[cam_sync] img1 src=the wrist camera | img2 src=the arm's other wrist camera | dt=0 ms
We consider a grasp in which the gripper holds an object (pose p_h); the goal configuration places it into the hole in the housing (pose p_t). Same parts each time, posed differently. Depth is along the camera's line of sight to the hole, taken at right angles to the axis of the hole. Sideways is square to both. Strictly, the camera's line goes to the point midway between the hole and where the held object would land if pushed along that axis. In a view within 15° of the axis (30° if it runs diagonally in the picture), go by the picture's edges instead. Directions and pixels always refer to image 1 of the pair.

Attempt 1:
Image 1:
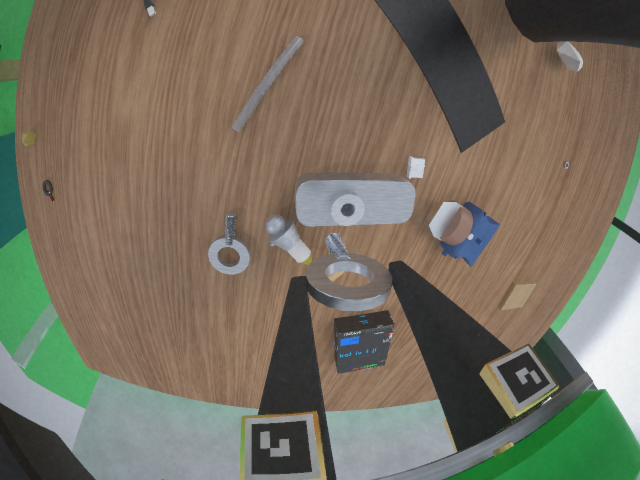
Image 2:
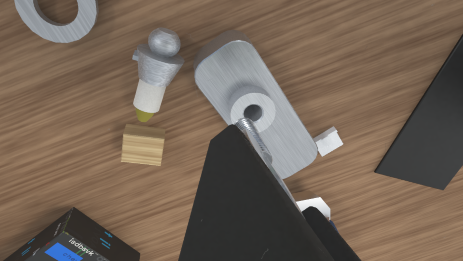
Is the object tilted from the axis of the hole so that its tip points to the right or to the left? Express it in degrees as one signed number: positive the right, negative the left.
-2.1
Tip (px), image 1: [333, 239]
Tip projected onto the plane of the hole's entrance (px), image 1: [324, 213]

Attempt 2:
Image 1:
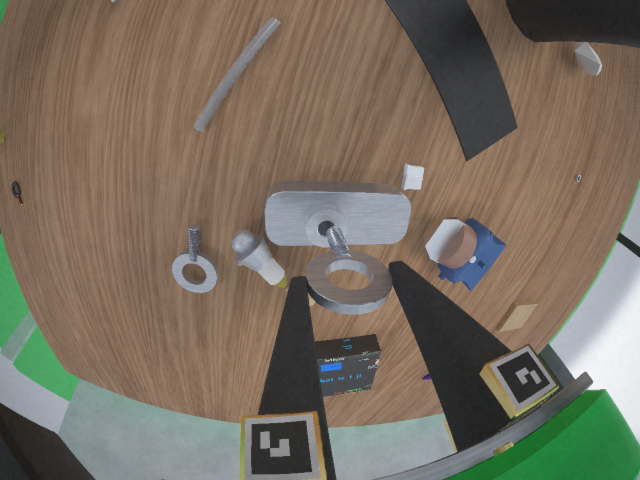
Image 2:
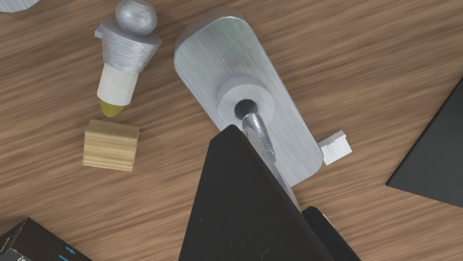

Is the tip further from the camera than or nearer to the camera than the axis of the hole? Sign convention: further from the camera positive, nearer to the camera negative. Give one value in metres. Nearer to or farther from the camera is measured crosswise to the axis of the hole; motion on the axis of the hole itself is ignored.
0.0013

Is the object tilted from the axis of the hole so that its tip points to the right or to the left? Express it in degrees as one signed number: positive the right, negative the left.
0.8
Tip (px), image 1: [334, 233]
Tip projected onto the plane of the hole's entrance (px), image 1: [332, 229]

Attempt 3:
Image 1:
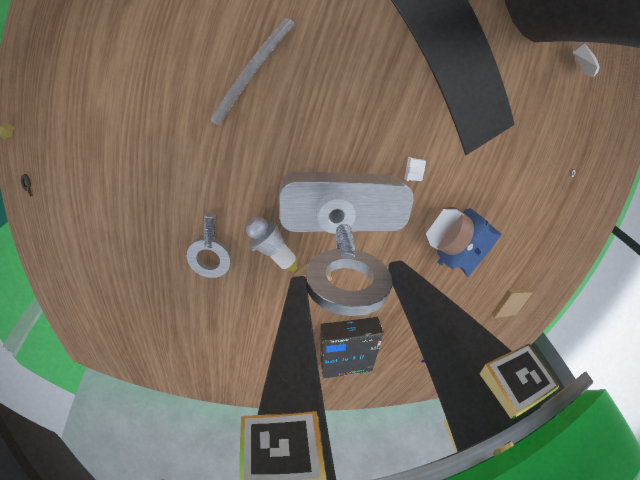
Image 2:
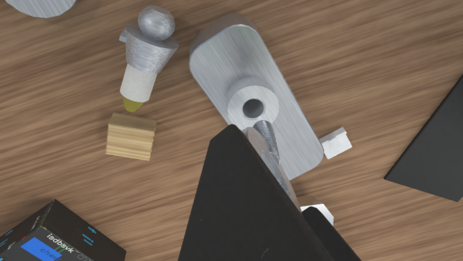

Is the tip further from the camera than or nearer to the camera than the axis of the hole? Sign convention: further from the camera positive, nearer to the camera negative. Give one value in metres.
-0.0014

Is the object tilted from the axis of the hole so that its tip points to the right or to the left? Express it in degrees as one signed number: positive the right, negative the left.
8.1
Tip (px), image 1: [343, 230]
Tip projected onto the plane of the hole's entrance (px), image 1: [337, 215]

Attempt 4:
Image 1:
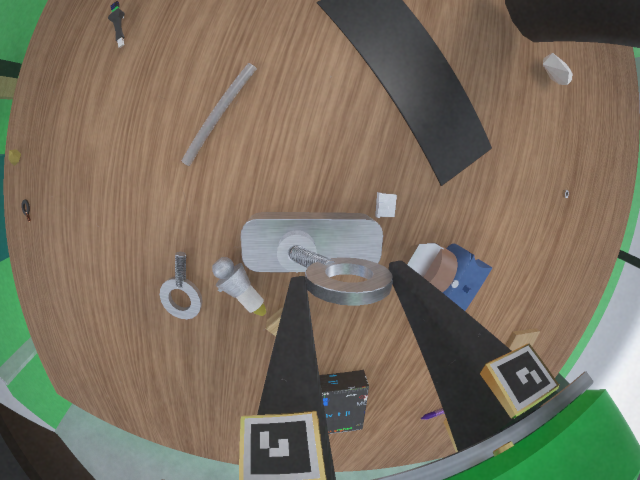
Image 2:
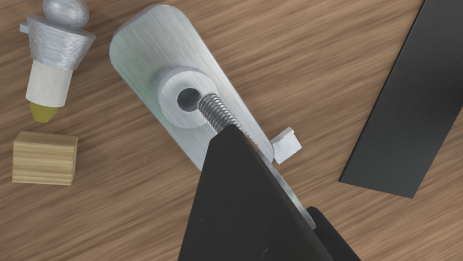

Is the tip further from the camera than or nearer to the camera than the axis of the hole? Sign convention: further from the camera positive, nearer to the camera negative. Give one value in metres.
-0.0058

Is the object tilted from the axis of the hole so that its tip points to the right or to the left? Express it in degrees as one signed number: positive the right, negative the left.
-33.5
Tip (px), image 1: [296, 253]
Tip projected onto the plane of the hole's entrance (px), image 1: [296, 245]
